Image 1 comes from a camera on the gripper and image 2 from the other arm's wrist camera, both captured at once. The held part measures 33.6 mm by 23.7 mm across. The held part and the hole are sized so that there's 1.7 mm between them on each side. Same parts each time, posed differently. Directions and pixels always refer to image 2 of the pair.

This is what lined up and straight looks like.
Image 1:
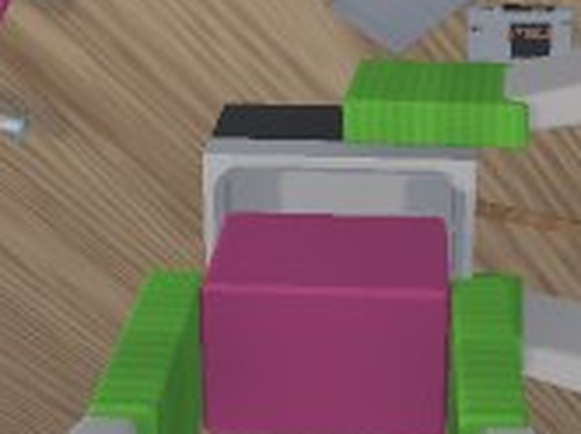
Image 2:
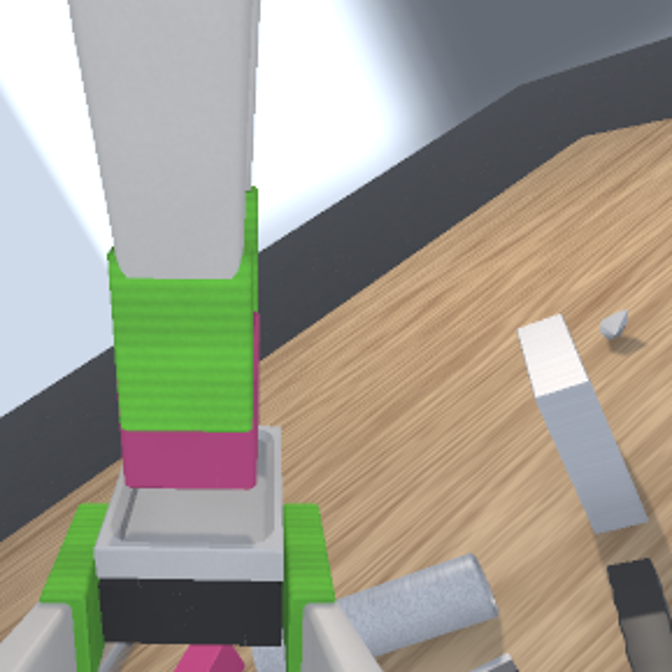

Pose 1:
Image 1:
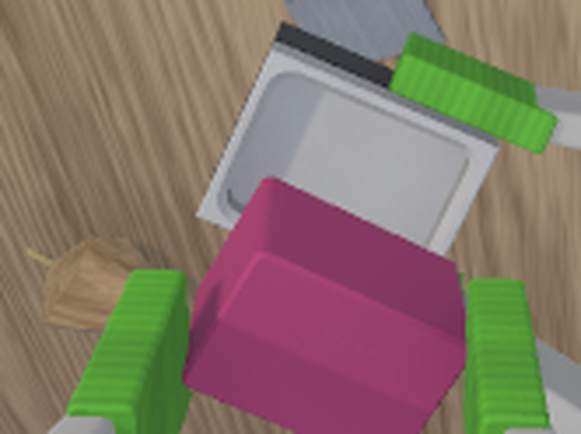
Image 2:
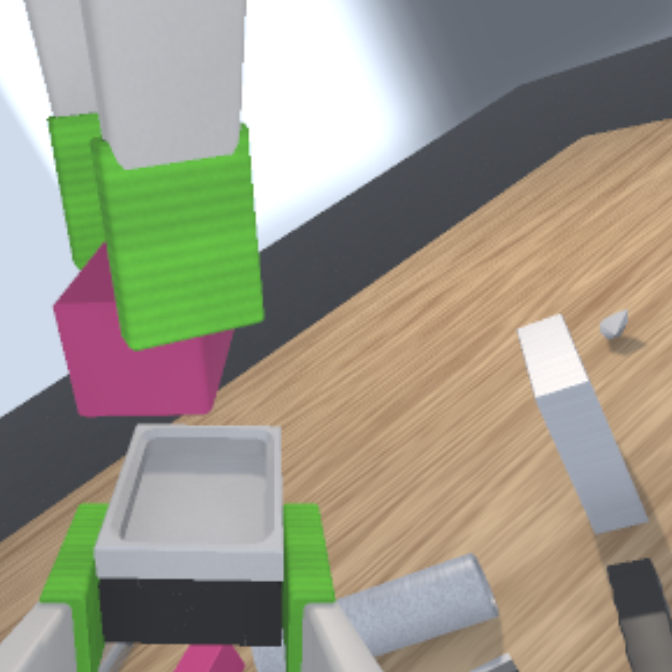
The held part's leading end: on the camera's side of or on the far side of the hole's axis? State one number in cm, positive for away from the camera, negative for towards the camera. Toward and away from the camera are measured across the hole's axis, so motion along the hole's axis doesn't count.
0.08
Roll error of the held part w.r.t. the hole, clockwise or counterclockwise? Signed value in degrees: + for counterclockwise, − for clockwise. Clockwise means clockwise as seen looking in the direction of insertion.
-5
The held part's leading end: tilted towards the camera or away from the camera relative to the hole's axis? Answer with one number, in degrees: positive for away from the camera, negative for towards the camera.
4
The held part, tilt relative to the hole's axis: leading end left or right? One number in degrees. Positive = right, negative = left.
6

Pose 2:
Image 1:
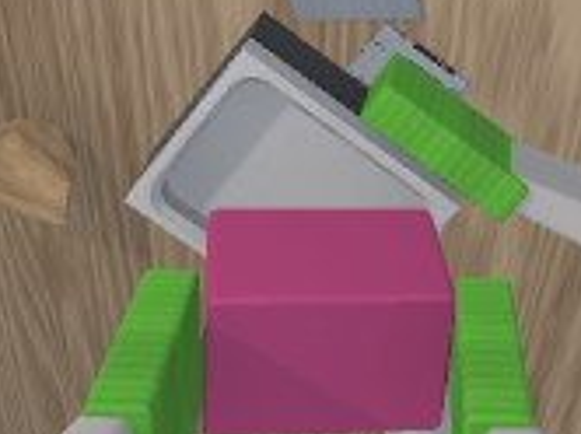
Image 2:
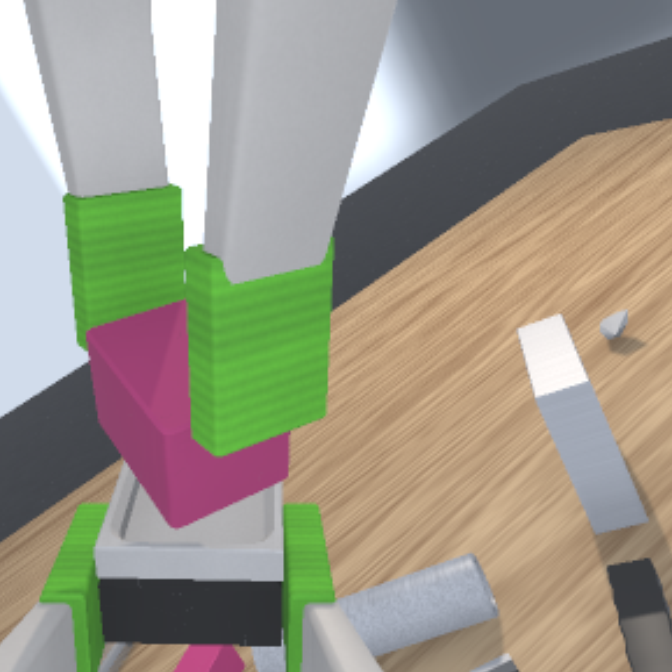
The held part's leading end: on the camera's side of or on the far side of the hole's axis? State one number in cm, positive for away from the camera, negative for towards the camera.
-0.69
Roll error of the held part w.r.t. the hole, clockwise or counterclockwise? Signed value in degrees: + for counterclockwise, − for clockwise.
33
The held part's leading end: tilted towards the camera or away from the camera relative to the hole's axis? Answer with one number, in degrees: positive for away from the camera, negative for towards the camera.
11
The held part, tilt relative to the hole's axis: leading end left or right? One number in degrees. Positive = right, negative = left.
1

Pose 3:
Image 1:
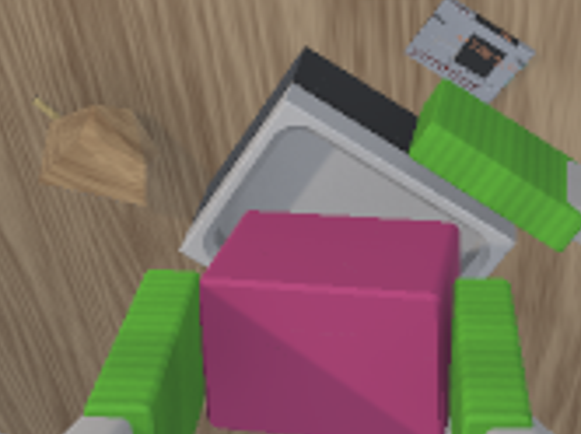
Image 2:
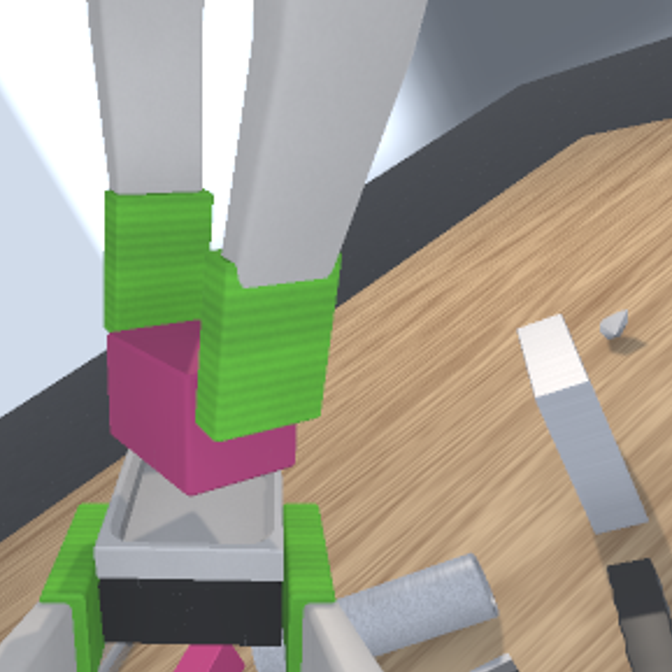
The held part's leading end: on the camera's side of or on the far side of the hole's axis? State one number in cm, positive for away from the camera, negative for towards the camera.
-0.23
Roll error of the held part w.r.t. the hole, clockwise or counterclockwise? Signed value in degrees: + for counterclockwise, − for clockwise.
36
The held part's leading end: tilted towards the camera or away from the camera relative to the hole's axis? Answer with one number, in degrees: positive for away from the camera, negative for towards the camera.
-8
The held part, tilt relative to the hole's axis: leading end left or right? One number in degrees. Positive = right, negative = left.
-1

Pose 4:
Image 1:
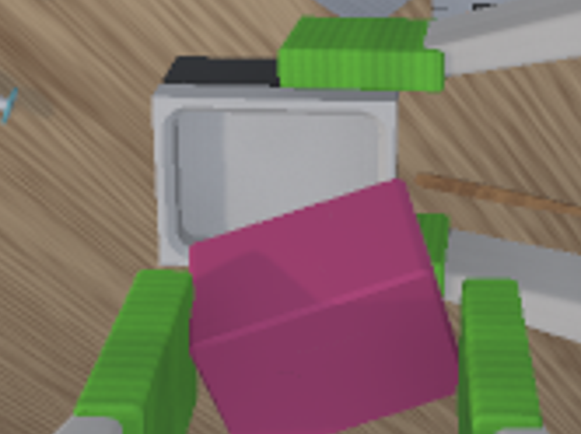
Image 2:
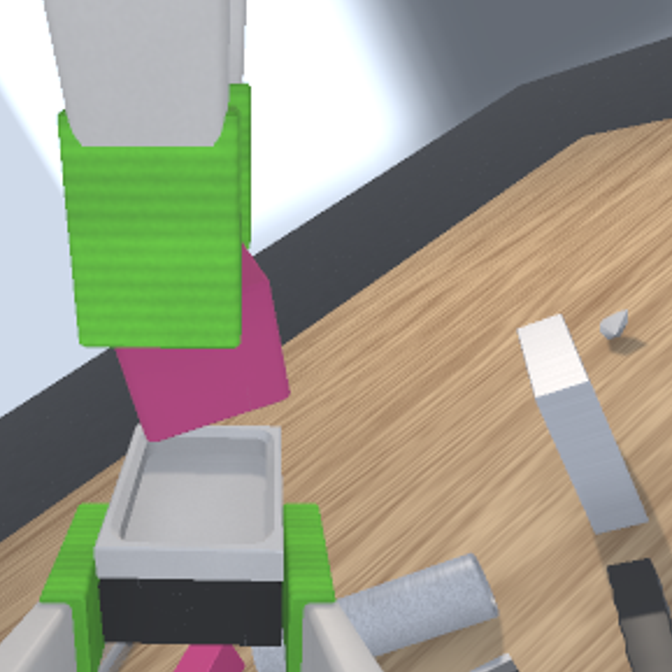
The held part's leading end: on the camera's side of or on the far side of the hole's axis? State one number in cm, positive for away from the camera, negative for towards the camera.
-1.02
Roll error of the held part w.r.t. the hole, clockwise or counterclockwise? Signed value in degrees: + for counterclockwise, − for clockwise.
17
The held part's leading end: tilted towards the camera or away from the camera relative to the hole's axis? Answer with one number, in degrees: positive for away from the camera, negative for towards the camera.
10
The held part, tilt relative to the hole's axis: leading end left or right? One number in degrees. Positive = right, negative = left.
11
